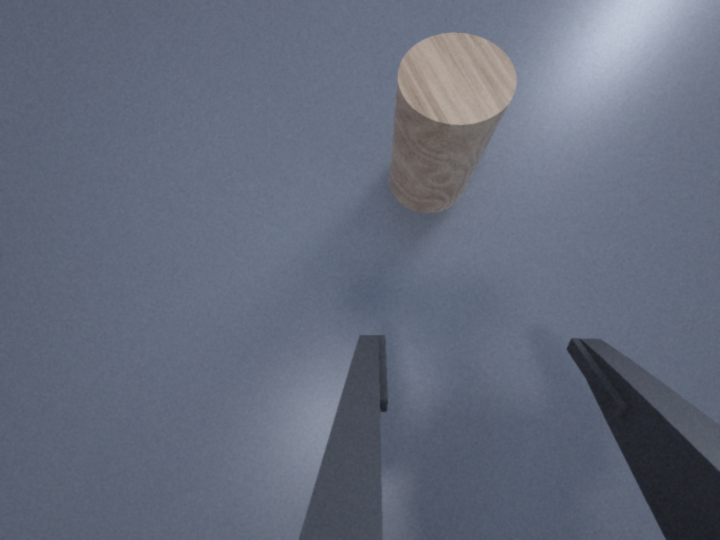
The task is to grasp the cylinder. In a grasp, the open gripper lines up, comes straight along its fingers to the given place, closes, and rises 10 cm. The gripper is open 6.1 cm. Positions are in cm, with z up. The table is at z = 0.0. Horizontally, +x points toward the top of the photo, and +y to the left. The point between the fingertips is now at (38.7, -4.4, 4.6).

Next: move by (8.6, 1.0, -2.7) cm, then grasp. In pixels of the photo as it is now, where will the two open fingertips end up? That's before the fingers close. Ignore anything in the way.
(359, 167) and (482, 167)

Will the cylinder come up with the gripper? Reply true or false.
true
